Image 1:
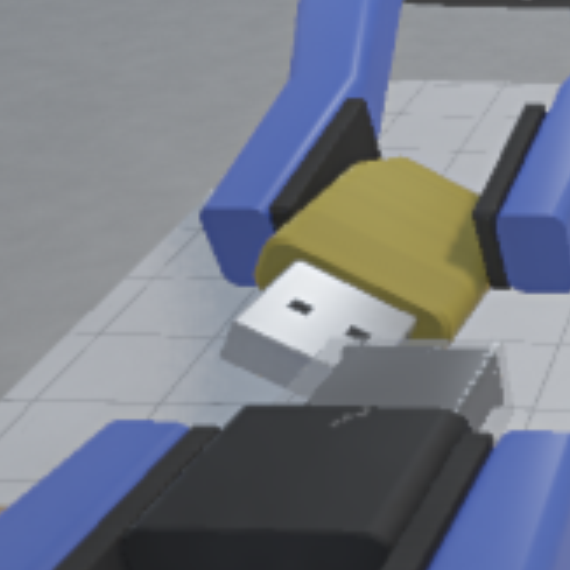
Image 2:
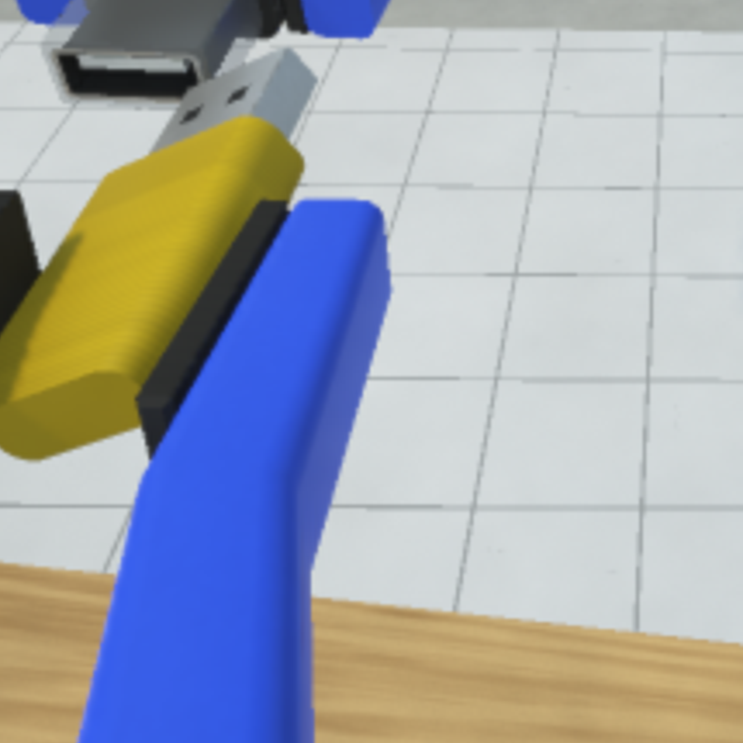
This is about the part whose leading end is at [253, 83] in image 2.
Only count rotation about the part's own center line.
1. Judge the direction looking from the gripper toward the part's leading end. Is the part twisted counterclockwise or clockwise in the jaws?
counterclockwise
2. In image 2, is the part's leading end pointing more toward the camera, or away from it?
away
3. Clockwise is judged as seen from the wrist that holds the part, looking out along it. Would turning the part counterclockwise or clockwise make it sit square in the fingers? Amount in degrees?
29° clockwise
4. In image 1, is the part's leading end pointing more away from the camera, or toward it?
toward
